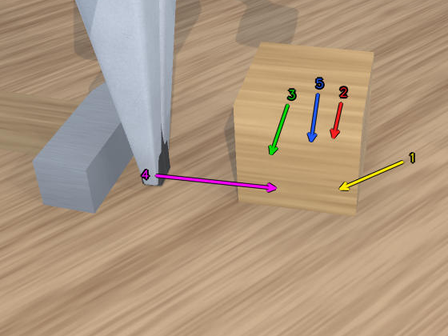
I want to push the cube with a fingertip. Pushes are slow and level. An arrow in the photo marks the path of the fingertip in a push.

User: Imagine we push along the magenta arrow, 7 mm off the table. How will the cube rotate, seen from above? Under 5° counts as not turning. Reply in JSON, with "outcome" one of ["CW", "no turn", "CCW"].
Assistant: {"outcome": "CCW"}
